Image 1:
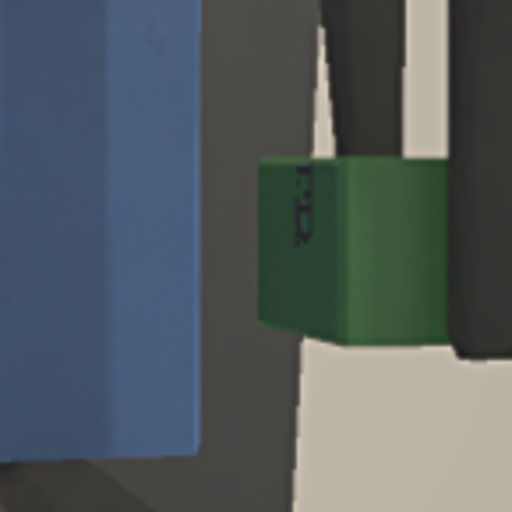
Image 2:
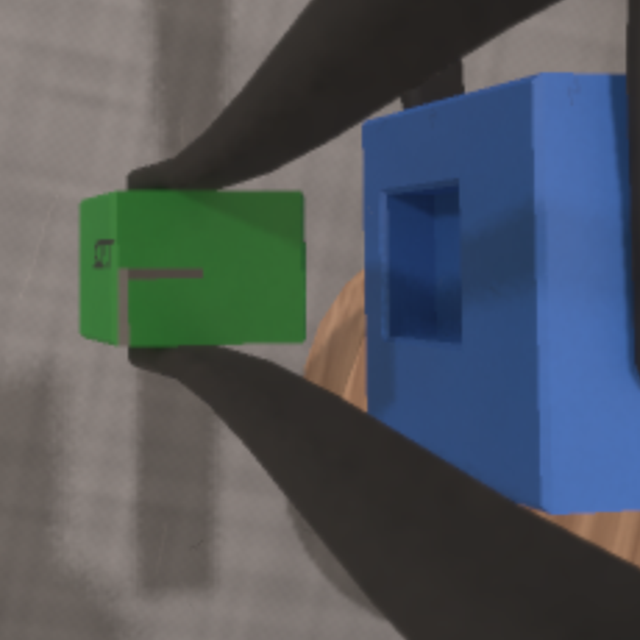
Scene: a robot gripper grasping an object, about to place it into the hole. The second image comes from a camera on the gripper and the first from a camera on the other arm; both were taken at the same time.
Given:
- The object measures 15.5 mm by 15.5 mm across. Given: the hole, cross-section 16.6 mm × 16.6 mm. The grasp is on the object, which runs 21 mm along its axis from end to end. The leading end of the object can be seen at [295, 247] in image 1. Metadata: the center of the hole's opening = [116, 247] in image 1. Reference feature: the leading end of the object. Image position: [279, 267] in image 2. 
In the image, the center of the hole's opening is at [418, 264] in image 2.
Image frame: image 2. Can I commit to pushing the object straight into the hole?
Yes. It's lined up and straight, so slide it straight in.
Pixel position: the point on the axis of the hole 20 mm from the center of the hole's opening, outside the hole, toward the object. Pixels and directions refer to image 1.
[337, 245]
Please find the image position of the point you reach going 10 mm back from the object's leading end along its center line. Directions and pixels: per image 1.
[402, 246]
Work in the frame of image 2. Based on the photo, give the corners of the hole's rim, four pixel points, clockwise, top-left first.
[382, 194], [456, 184], [459, 344], [384, 336]
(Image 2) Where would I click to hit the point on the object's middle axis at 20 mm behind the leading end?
[99, 268]
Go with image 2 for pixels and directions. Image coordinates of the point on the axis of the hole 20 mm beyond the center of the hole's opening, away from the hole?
[246, 266]
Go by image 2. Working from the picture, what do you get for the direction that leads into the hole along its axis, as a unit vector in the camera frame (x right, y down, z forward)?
[0.98, 0.00, 0.19]
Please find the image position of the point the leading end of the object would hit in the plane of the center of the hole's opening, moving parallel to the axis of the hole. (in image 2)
[417, 265]
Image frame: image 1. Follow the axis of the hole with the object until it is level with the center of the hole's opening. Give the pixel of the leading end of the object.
[115, 248]
